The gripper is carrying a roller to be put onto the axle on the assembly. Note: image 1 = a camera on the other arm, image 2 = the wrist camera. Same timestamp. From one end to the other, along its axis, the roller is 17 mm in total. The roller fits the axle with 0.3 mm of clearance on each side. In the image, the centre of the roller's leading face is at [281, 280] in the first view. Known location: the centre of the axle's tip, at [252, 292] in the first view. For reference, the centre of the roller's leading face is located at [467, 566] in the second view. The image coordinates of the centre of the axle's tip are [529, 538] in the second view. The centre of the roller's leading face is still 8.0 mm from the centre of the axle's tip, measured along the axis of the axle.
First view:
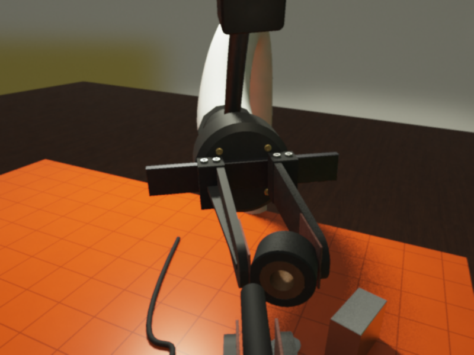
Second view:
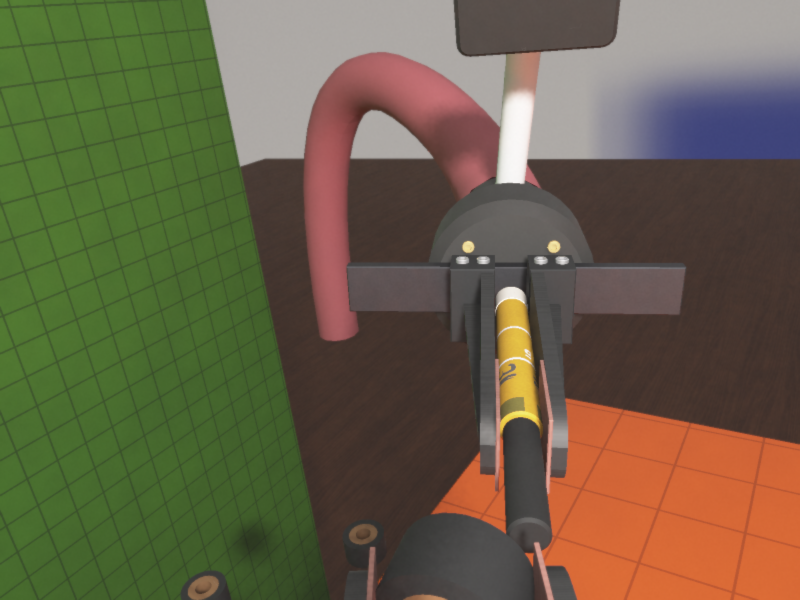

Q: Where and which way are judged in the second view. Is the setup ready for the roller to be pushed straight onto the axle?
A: No. Tilt the roller's tail end 14° right, pivoting on its leading end. Move the roller 12.9 mm right and 0.8 mm towards the camera. Then slide it straight on.
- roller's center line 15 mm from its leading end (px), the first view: [285, 260]
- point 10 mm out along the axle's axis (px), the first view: [250, 276]
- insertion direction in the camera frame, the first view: [0.02, 0.39, -0.92]
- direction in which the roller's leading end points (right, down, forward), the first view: [-0.23, 0.37, -0.90]
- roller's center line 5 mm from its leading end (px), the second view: [460, 585]
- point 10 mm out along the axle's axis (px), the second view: [532, 574]
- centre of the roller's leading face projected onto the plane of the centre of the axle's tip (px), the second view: [468, 538]
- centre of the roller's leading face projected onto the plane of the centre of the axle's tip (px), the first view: [284, 293]
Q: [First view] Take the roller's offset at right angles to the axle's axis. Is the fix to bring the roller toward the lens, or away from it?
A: Toward the lens, 2.6 mm.
